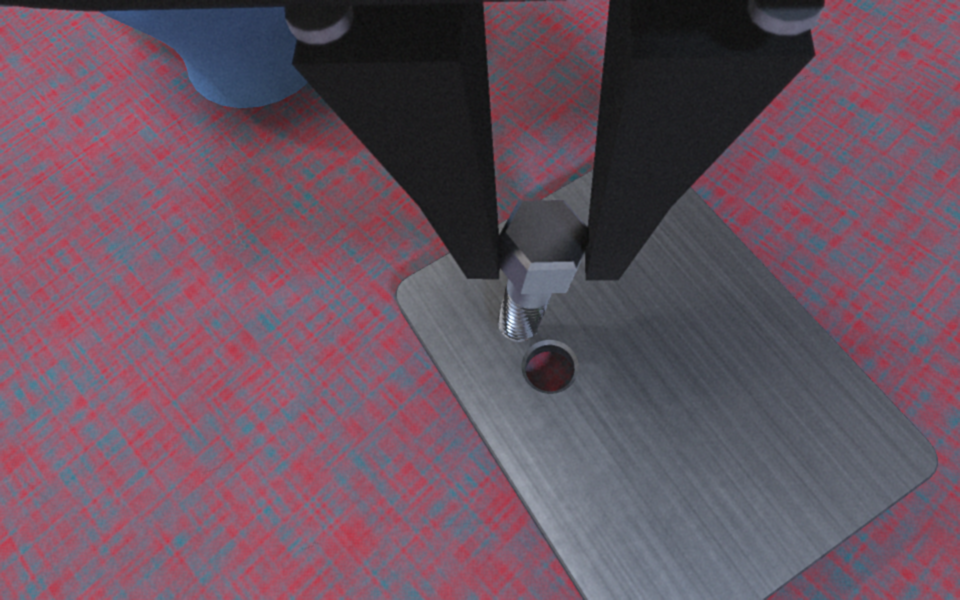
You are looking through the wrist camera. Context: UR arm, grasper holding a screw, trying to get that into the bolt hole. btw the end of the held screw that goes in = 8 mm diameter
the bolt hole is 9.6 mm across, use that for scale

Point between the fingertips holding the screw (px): (542,267)
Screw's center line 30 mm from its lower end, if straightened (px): (513,244)
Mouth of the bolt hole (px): (549,366)
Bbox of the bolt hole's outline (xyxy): [525, 343, 574, 390]
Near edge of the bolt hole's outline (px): (550,390)
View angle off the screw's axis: 28°
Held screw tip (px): (518,323)
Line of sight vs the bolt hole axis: 20°

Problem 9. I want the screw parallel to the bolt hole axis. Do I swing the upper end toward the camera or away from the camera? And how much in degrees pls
Toward, 4°
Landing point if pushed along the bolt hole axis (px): (519,338)

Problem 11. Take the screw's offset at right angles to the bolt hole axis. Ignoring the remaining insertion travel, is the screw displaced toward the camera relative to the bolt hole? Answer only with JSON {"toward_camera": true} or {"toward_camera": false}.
{"toward_camera": false}
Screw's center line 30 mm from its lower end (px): (546,233)
